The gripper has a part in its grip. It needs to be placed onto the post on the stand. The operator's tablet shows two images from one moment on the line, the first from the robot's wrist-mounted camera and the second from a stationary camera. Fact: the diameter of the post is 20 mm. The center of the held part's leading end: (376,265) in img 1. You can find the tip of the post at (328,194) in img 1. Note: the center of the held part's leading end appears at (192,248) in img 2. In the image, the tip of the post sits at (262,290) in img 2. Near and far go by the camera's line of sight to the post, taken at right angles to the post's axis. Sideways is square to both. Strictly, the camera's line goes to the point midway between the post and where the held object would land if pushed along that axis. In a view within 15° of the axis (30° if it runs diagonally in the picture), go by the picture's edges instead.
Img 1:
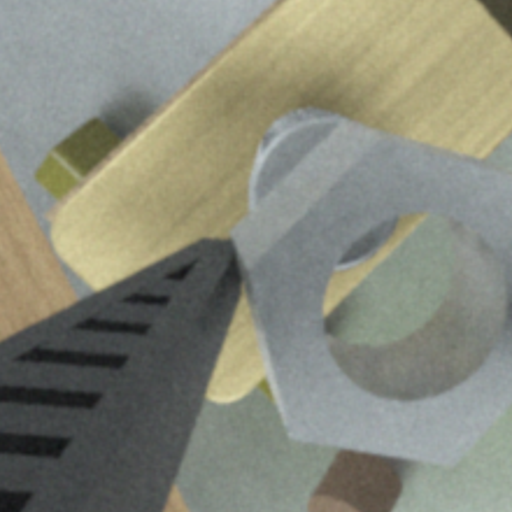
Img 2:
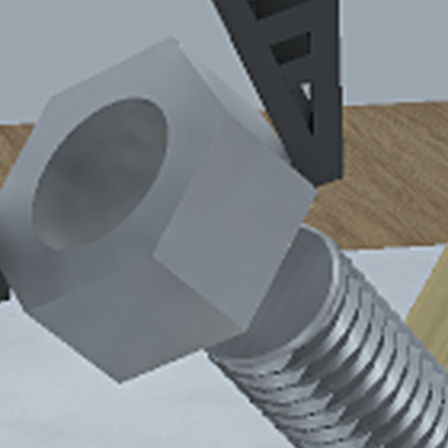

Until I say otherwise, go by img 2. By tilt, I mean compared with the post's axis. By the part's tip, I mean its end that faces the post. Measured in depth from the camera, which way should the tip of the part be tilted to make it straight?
Away from the camera

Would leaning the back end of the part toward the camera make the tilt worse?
No

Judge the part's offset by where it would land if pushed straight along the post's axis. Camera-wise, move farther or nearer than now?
Nearer

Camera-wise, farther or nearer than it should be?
Farther

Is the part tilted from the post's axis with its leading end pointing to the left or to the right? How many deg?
6° right

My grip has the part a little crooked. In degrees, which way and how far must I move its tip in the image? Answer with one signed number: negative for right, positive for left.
6°

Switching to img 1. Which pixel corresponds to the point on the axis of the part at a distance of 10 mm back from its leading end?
(399,288)

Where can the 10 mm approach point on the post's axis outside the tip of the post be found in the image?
(333,204)

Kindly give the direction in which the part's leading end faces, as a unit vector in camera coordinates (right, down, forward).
[-0.29, -0.09, 0.95]

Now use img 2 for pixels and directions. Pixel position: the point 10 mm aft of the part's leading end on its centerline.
(137,204)

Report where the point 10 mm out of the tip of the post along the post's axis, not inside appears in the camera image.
(220,245)

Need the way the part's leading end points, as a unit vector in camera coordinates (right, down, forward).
[0.69, 0.48, 0.55]

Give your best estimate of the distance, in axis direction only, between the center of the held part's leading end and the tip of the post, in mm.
3

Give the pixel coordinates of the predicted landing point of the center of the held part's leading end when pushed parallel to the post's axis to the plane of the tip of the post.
(205,262)

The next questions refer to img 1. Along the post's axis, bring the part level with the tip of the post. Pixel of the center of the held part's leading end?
(373,260)
